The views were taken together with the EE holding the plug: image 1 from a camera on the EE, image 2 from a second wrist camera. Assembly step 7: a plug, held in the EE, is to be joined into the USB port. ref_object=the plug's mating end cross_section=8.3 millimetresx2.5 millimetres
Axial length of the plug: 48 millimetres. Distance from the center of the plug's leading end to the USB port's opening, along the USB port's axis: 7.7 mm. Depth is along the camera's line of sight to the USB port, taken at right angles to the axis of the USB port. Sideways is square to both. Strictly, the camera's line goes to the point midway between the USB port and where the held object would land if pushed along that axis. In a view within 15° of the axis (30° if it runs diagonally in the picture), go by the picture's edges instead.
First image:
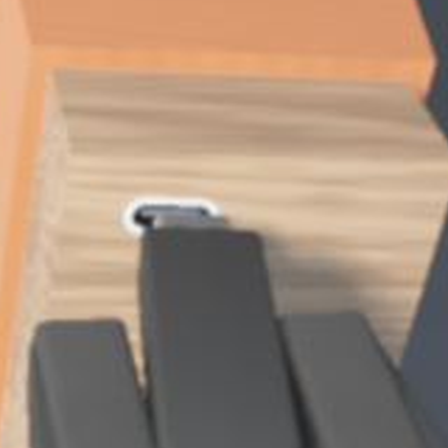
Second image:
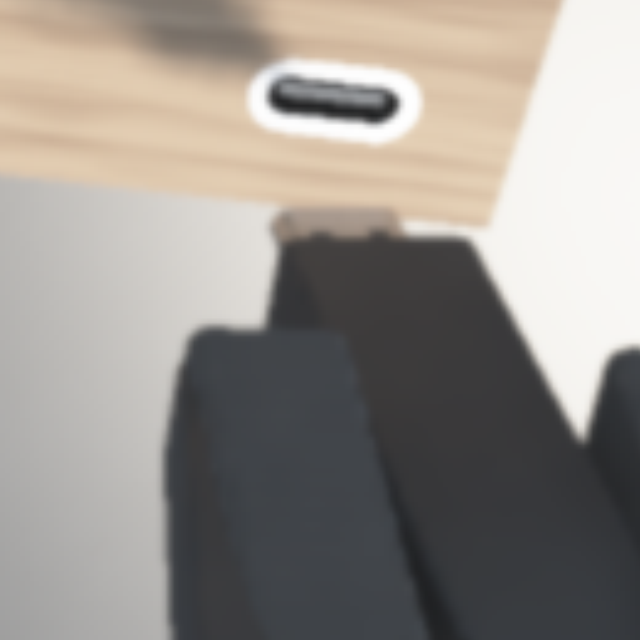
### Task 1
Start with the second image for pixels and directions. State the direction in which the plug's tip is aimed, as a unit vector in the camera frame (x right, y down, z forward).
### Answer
[-0.13, -0.58, 0.80]
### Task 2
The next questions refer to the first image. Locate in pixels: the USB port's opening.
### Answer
[171, 216]
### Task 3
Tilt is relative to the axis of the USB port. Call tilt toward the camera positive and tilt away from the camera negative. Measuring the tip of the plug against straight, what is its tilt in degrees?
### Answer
-3°
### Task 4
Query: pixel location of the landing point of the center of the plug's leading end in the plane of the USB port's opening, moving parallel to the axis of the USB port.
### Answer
[179, 185]
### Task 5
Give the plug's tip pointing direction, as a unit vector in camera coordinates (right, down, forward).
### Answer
[0.11, -0.56, 0.82]
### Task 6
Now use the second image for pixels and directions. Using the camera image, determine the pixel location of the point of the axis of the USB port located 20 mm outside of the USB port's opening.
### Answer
[387, 279]
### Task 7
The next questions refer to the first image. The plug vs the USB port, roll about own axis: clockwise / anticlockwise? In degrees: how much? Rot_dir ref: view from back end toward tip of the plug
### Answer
Anticlockwise, 4°
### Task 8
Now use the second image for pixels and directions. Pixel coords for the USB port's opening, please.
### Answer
[333, 100]
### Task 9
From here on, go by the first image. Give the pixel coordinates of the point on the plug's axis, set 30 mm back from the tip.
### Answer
[215, 392]
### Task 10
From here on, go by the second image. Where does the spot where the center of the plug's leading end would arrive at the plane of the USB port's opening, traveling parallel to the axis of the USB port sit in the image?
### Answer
[314, 155]
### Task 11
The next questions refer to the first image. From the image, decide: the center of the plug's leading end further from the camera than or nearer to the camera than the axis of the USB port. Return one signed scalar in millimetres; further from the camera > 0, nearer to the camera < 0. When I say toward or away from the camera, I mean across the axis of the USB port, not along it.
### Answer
-3.6
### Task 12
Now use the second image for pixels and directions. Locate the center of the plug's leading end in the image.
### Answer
[333, 221]
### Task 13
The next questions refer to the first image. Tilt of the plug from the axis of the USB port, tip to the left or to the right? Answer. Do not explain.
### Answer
Right
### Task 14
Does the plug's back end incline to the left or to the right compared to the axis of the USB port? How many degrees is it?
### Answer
Left, 6°
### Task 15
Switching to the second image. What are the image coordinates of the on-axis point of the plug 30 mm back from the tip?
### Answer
[483, 534]
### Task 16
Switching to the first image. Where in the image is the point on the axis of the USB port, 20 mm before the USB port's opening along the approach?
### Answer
[206, 320]
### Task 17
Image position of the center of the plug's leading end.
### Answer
[192, 222]
